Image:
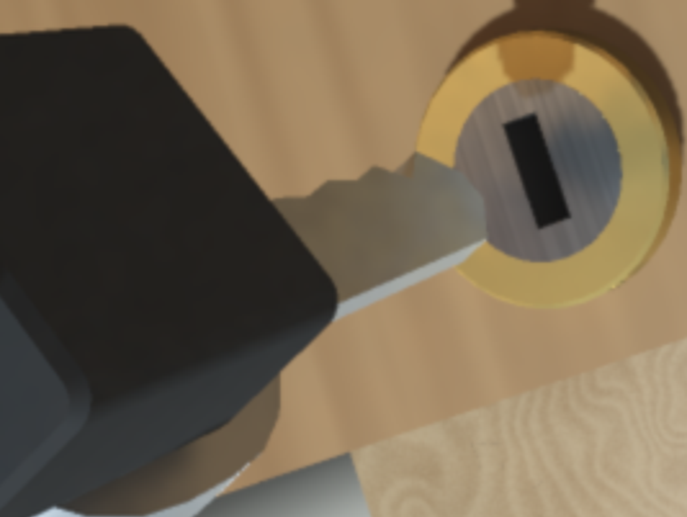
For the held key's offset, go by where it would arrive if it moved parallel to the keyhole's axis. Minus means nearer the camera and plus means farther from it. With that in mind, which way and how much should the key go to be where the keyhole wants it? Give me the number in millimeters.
-2 mm
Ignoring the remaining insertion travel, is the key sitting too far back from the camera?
Yes.
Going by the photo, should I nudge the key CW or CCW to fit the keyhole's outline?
Nudge it 22° CW.
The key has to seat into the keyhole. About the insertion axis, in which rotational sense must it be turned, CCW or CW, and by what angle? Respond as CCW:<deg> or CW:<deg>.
CW:22
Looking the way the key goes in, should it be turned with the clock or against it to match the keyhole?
With it
